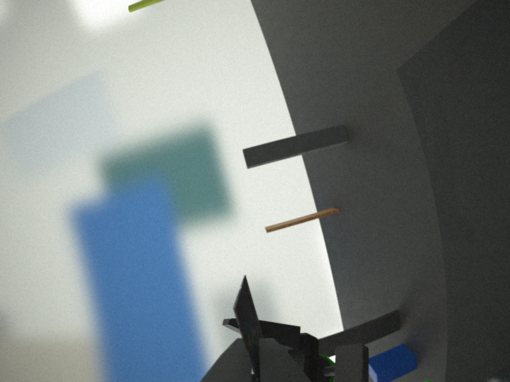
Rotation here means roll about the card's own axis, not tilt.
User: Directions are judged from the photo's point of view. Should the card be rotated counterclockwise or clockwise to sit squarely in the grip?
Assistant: Clockwise
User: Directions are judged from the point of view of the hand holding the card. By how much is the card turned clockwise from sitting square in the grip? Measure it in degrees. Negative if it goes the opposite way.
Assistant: -15
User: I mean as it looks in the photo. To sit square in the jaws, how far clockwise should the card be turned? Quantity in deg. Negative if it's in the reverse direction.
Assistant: 15
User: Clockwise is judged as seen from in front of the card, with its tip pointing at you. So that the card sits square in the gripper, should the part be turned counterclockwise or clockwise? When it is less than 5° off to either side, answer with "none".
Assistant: Counterclockwise
